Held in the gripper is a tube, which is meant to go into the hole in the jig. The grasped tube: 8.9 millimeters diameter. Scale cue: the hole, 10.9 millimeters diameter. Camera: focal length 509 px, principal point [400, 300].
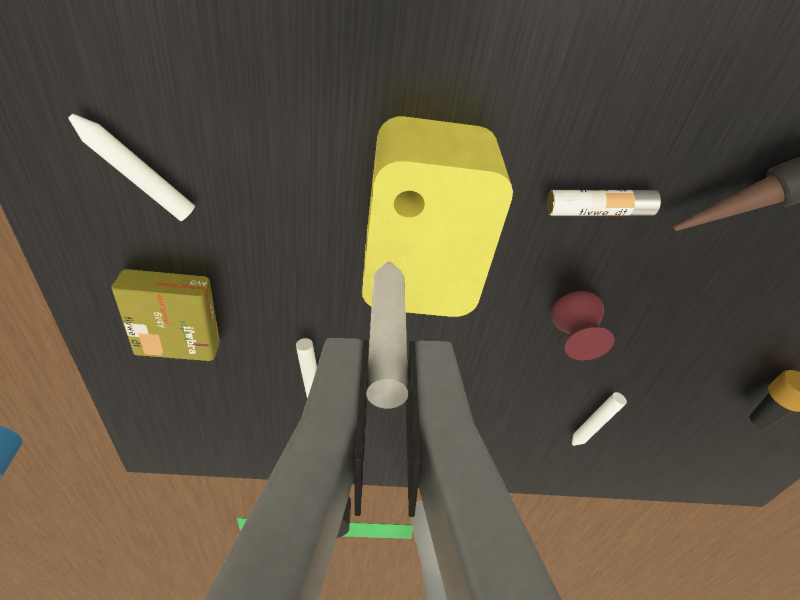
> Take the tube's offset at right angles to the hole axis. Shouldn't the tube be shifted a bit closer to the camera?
No

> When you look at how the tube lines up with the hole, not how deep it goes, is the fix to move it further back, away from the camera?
Yes

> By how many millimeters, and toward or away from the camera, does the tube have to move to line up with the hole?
1.0 mm away from the camera.

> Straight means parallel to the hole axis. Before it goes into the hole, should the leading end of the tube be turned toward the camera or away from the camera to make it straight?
toward

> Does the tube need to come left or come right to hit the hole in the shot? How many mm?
Right, 6.6 mm
